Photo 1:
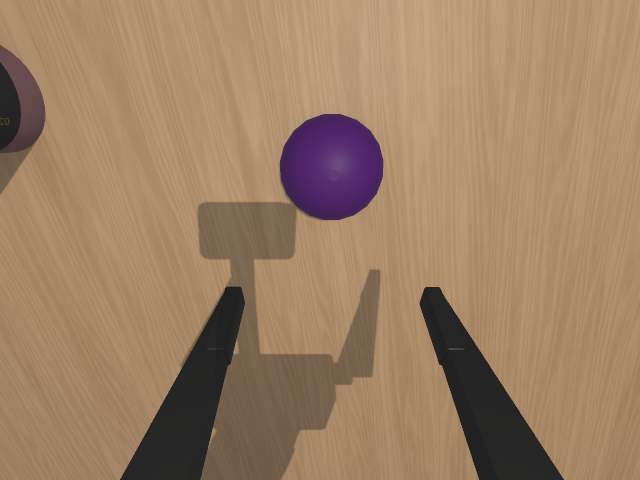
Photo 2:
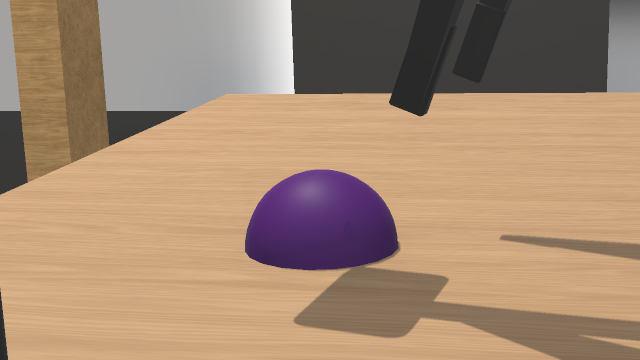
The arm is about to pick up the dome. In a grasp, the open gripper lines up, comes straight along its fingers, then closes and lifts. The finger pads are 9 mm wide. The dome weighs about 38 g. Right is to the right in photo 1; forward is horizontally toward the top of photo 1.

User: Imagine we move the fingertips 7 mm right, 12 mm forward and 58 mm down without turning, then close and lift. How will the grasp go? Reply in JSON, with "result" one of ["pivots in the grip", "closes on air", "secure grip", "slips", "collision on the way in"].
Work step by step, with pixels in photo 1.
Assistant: Open fingertips: [274, 231] and [404, 232]
Their height above the table: 6 mm
Way in: clear.
Between the pads: nothing. They close 5 mm to the side of it.
Answer: {"result": "closes on air"}

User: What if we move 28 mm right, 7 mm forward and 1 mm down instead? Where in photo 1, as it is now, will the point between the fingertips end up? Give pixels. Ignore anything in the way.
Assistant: [393, 281]

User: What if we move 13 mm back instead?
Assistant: [332, 319]

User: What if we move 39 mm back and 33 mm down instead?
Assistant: [329, 324]

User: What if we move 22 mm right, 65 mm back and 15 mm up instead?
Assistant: [377, 429]
